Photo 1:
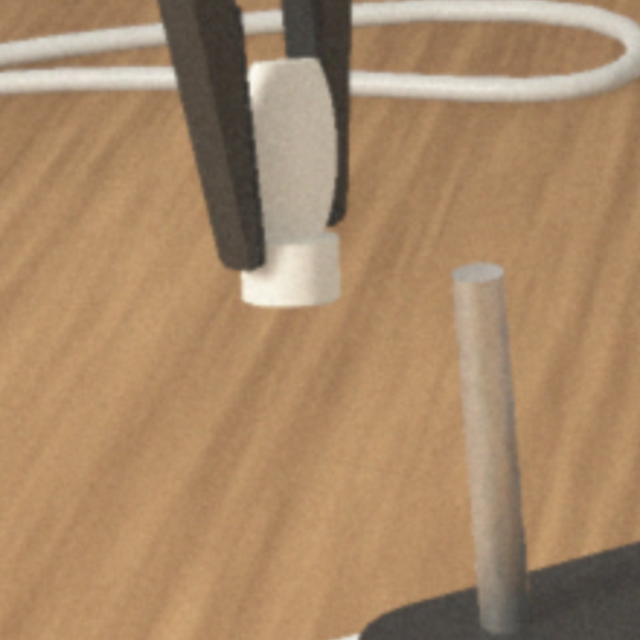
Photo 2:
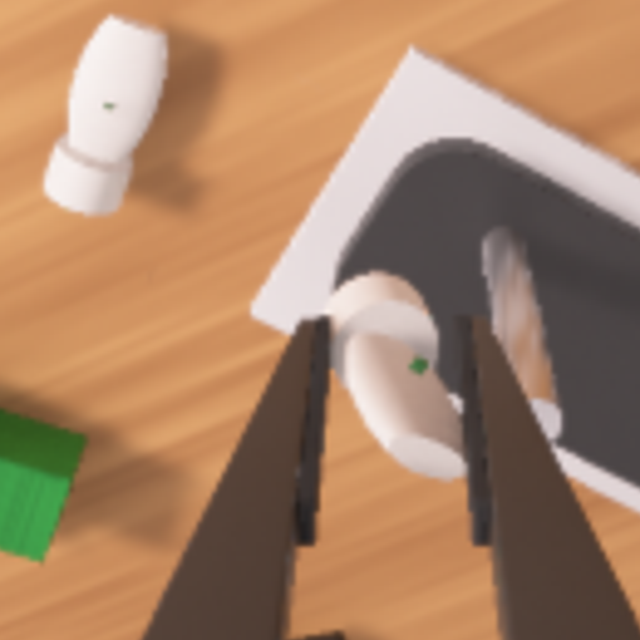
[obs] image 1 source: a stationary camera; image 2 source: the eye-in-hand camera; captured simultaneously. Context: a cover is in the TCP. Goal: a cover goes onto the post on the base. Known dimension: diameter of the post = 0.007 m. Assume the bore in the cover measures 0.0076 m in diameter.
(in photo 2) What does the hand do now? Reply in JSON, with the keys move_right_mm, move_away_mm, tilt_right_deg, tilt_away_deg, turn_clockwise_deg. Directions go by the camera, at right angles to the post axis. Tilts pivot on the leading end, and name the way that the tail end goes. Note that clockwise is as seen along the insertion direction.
{"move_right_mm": 19.2, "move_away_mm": 17.5, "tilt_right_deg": -11, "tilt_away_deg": 2, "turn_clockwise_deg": 0}
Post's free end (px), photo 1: (477, 272)
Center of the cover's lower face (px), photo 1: (291, 299)
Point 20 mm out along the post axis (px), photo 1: (466, 131)
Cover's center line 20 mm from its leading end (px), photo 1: (287, 149)
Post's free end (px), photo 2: (535, 422)
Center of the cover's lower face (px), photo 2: (373, 320)
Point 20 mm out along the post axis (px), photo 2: (552, 521)
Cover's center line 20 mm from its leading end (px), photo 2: (405, 400)
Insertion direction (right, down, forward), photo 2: [0.00, -0.37, 0.93]
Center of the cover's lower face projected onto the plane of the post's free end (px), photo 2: (373, 315)
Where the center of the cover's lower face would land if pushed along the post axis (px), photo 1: (292, 308)

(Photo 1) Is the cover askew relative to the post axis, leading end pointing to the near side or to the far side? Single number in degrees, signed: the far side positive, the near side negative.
-11

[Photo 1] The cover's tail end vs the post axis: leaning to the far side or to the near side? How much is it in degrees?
11 degrees to the far side

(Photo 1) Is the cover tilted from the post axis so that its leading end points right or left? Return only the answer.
Left

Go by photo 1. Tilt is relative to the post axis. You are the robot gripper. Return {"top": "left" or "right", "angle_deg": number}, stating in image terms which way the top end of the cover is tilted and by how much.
{"top": "right", "angle_deg": 4}
